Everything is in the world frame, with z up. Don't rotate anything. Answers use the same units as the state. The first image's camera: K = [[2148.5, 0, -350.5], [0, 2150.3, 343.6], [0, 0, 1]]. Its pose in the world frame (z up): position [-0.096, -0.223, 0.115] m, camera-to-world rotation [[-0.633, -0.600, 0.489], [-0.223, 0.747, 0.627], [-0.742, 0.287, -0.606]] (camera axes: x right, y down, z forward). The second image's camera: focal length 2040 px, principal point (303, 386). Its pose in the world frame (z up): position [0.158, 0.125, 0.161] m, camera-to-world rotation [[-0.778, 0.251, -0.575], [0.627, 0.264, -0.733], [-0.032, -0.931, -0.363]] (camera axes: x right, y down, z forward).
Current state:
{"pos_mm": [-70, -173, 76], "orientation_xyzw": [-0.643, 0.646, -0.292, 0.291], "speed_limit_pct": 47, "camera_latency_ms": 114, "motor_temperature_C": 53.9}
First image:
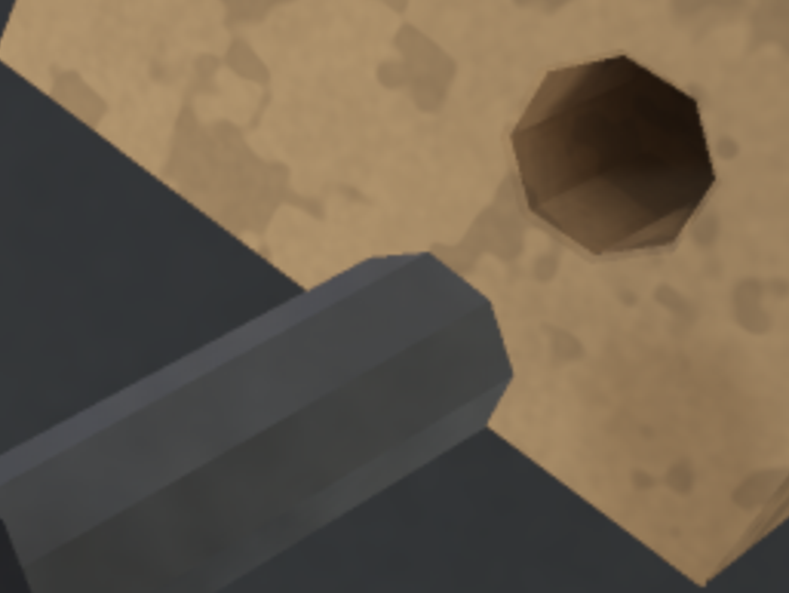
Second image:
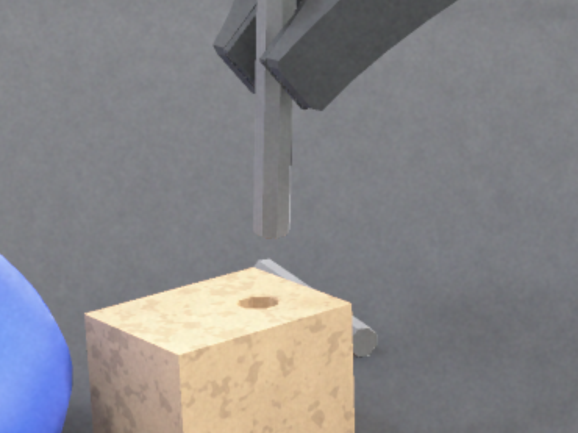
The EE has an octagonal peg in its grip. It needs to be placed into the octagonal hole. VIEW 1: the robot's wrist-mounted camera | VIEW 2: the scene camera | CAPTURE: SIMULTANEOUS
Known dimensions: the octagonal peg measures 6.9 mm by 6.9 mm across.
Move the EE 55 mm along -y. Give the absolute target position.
[-70, -228, 76]
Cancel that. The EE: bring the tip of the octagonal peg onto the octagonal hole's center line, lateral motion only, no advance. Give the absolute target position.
[-68, -176, 76]
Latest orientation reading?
[-0.643, 0.646, -0.292, 0.291]
